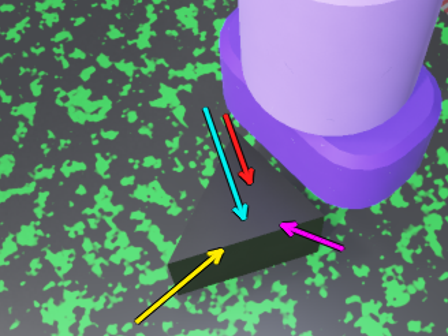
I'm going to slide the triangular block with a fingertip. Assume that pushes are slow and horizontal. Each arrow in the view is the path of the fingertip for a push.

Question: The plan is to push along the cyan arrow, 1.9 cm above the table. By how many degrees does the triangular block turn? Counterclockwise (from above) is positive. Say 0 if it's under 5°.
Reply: -51
